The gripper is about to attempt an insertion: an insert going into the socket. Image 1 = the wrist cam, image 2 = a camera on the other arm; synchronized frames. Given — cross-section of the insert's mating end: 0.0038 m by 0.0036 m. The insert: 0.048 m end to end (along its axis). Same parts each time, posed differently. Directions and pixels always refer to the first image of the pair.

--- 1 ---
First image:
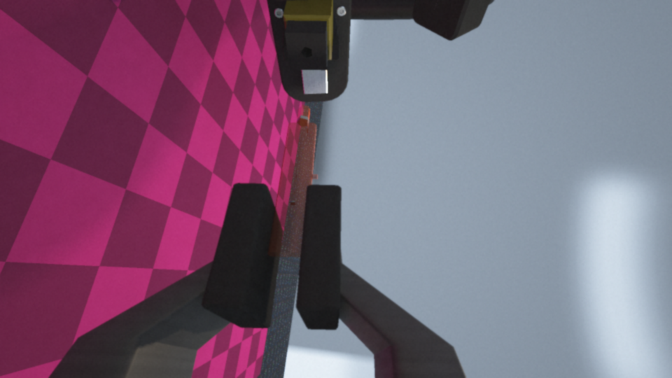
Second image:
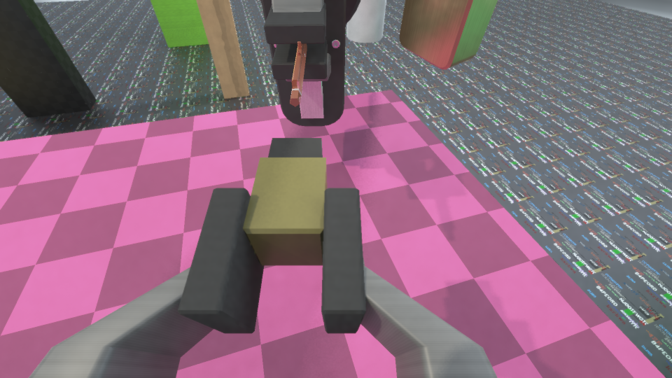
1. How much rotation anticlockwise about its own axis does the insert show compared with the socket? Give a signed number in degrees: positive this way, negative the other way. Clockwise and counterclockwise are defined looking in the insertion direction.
0

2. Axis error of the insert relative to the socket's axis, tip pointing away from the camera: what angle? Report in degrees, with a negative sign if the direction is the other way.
-1

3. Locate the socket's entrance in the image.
(306, 52)

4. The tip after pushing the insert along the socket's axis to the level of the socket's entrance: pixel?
(310, 62)

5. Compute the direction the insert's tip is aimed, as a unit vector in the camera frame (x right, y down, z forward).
[0.02, -0.83, 0.55]

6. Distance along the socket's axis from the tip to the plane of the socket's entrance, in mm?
26.1 mm

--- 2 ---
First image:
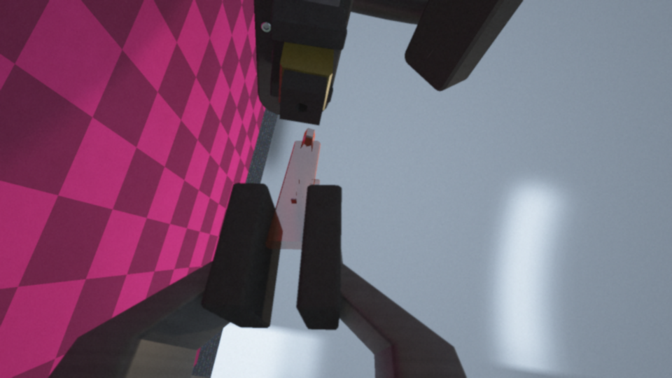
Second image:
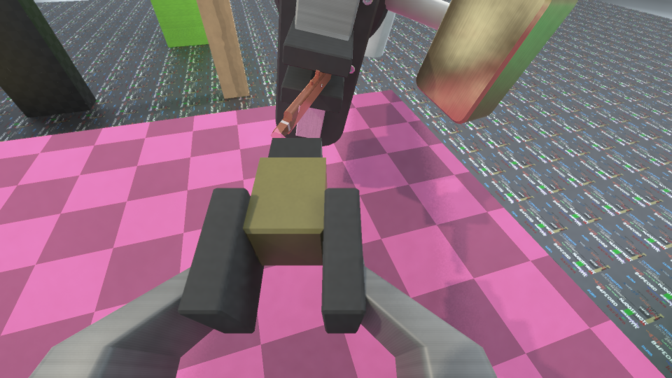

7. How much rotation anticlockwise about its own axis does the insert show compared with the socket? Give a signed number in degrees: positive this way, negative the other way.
13

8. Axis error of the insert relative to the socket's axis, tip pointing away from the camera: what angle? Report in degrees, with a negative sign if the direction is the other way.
18

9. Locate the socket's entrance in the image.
(301, 107)

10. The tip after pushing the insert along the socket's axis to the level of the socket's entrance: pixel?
(311, 123)

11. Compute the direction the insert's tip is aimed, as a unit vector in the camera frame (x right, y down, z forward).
[0.04, -0.66, 0.75]

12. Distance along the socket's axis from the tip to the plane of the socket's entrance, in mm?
4.0 mm

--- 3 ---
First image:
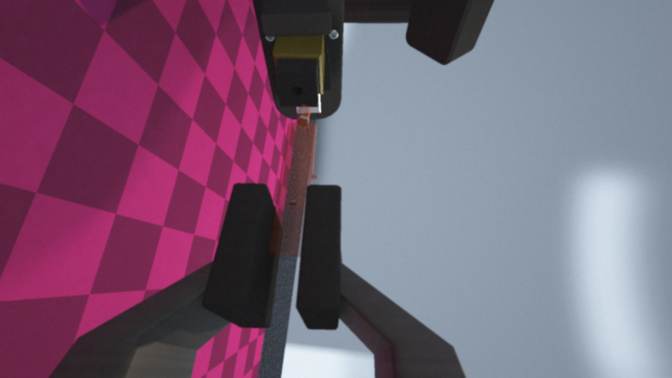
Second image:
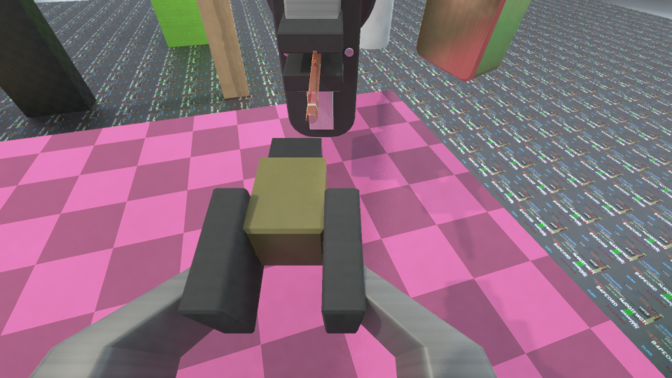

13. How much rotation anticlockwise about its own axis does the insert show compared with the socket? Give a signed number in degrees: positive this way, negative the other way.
0

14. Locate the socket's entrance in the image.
(297, 91)

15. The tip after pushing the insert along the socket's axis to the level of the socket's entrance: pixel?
(307, 83)

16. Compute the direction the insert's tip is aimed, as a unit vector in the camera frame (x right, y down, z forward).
[0.02, -0.83, 0.55]

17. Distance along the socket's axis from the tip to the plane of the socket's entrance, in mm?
12.8 mm
